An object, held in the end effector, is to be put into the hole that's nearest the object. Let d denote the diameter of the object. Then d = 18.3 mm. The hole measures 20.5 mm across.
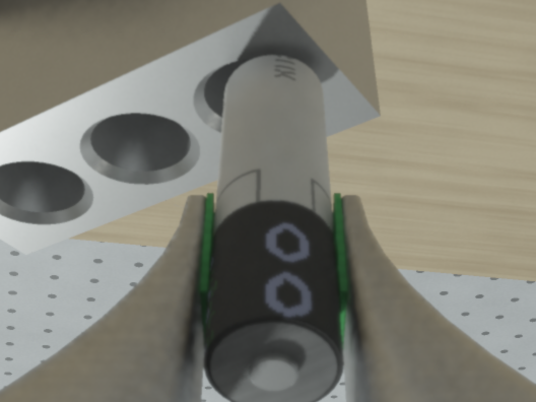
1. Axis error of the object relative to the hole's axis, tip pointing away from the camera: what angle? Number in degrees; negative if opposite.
17
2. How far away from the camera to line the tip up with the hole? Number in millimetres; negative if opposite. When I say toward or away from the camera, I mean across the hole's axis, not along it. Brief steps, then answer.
Tip at (273, 96), hole at (256, 101)
Gap along the axis ≈ 3.7 mm
Pushed straight in, it lands at (273, 81)
Its miss has a component of 19.3 px toward the camera
Scale that way ≈ 3.39 px/mm
Offset = 19.3 / 3.39 = 5.7 mm
=> 5.7
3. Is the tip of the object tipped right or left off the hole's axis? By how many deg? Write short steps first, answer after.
Tip at (273, 96)
50 mm back along its center line: (273, 286)
If it were straight, that would be at (283, 347)
The difference has a component of 8.1 px left
At about 6.77 px/mm, that's 8.1 / 6.77 = 1.2 mm
Its tail end leans asin(1.2 / 50) = 1° that way, so its tip points right
=> right, 1°
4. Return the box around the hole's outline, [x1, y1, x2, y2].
[203, 65, 309, 133]
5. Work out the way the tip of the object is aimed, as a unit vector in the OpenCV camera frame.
[0.01, -0.55, 0.84]
